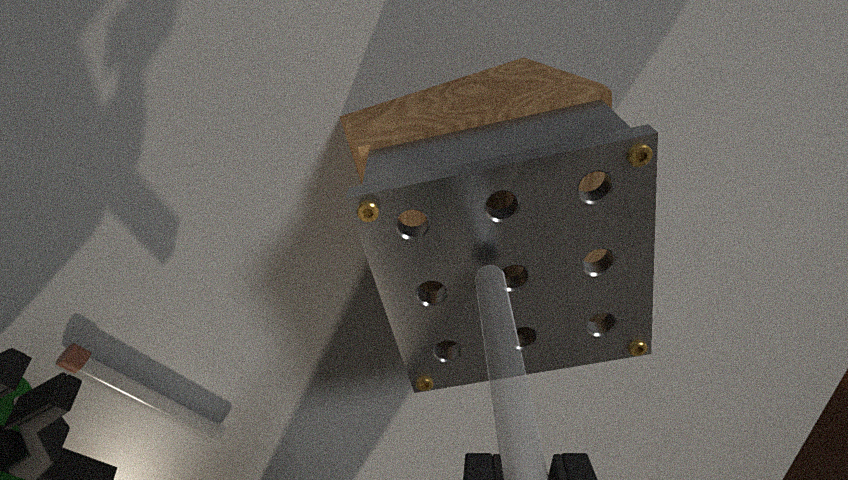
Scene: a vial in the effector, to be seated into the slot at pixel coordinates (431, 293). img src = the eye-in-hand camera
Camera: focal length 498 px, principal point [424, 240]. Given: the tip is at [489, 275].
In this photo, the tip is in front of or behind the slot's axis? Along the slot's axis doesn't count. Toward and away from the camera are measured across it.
in front
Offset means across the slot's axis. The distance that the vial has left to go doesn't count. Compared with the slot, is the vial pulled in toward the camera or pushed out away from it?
Pulled in
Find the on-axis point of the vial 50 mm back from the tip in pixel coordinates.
[512, 404]
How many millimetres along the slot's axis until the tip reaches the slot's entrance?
6.3 mm
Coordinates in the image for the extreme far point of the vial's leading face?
[490, 285]
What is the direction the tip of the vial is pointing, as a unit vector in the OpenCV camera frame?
[0.00, -0.56, 0.83]
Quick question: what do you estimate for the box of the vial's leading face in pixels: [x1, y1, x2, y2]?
[476, 265, 502, 285]
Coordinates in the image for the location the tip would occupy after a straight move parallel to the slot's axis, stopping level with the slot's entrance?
[487, 264]
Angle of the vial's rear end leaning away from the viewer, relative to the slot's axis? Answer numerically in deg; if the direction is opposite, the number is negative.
1.5
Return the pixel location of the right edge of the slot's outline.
[445, 291]
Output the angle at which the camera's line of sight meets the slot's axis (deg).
38.9 degrees
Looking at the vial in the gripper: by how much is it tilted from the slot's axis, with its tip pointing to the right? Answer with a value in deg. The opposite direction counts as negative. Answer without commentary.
0.9
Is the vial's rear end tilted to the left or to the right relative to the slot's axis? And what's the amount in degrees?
left, 0.9 degrees
